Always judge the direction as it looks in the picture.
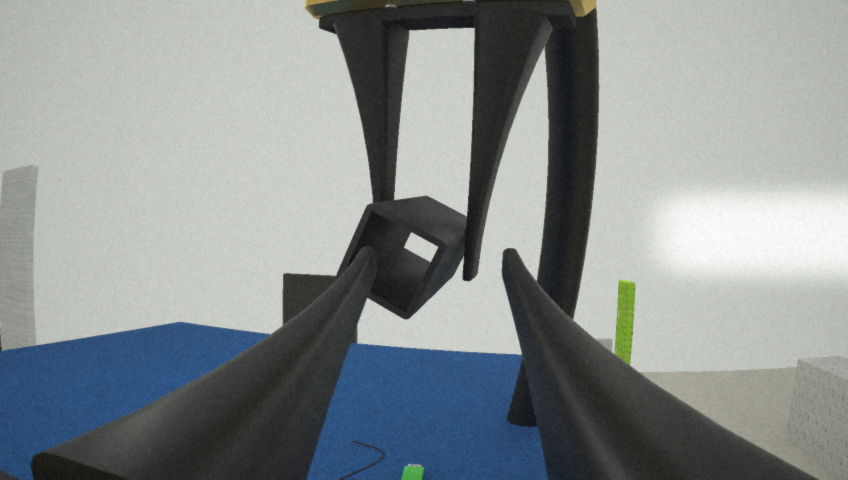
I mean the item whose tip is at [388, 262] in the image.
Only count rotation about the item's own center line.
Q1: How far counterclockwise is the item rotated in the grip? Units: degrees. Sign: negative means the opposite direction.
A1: -22
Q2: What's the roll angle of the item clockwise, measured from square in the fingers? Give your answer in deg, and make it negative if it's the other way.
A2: 22
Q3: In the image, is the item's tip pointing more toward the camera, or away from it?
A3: Toward
